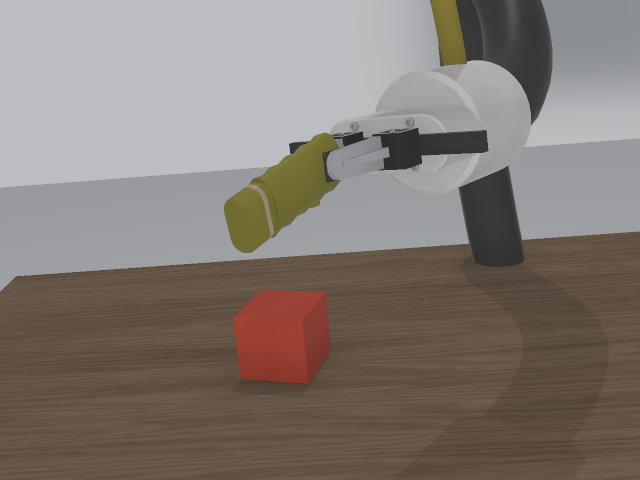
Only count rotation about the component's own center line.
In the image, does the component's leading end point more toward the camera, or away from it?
toward
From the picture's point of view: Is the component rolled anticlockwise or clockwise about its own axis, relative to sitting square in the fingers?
clockwise
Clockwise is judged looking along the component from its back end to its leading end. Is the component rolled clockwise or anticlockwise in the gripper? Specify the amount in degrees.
7° anticlockwise
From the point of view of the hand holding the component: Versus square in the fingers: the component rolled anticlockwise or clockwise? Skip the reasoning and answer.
anticlockwise
